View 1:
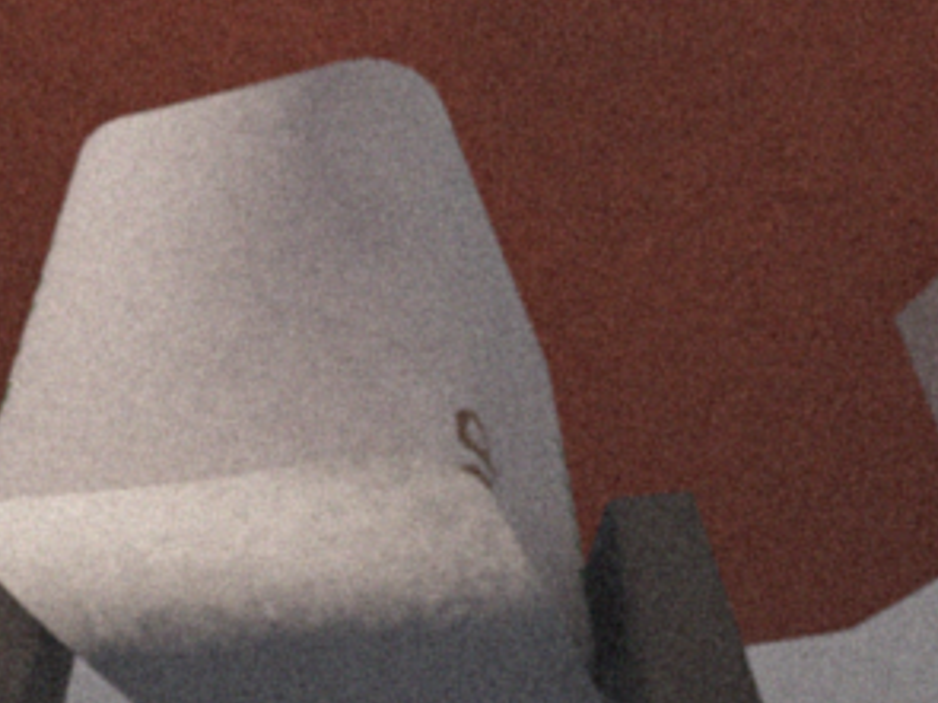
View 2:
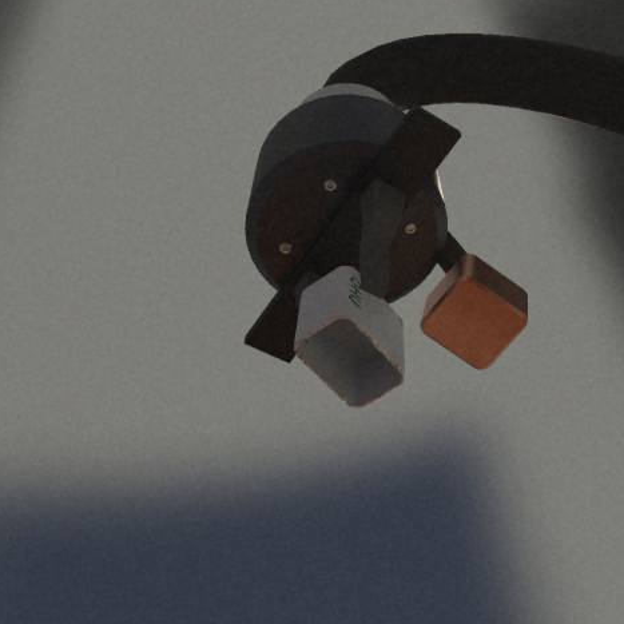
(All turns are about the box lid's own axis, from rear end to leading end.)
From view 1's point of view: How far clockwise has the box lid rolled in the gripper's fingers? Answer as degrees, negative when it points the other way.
-20
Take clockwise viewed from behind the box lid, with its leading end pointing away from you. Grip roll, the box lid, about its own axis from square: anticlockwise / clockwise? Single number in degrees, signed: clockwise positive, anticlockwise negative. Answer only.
-20
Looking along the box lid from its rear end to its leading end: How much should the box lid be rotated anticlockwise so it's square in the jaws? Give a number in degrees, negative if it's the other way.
-20
